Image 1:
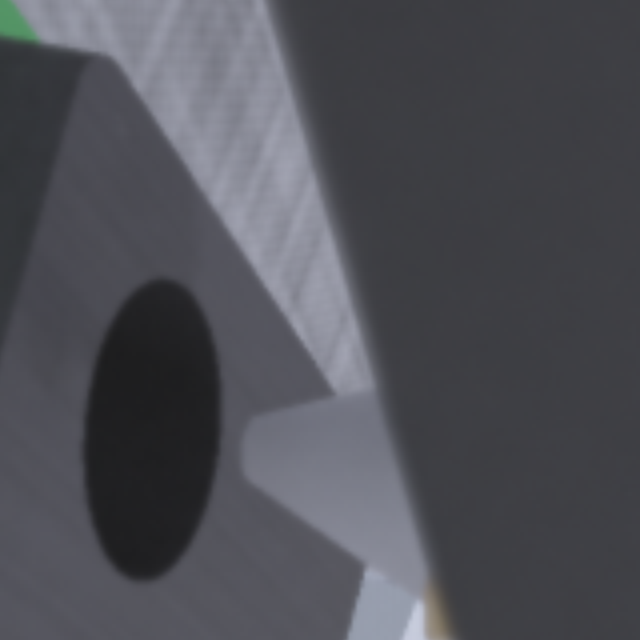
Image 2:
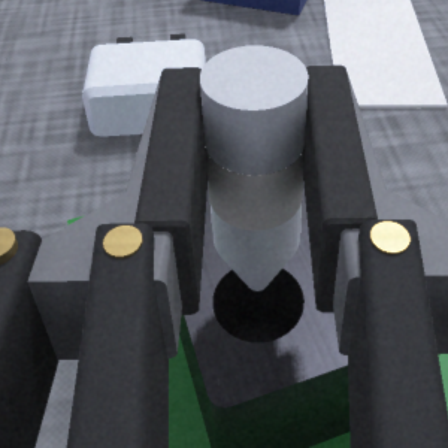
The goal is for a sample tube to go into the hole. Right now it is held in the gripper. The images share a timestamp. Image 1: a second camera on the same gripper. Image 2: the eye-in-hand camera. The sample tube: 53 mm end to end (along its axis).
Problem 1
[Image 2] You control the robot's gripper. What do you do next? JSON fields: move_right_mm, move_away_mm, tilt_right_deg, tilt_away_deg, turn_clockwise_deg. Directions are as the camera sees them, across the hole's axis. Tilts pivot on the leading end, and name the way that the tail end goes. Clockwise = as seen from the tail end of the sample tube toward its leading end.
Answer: {"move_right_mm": 0.1, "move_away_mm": 0.4, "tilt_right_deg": 0, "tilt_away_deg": 0, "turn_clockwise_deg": 0}

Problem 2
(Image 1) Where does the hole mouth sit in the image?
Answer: [157, 434]

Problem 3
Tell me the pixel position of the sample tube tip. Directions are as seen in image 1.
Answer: [255, 448]

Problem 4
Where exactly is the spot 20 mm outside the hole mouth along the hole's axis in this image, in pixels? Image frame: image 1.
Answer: [438, 492]

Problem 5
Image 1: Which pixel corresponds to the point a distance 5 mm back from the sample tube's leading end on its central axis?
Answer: [325, 463]

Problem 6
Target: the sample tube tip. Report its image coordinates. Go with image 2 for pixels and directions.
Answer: [257, 282]

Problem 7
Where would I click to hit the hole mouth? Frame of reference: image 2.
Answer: [258, 300]

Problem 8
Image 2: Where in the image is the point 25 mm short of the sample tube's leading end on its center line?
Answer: [256, 200]

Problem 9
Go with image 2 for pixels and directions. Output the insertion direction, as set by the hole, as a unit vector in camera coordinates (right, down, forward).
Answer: [0.01, 0.79, 0.61]

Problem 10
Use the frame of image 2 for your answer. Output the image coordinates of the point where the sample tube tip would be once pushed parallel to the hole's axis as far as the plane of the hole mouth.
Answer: [257, 302]

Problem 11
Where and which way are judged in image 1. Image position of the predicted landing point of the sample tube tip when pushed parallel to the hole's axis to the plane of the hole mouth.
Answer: [156, 428]

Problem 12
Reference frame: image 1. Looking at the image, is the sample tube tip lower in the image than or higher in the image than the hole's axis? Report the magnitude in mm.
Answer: 0.4 mm higher
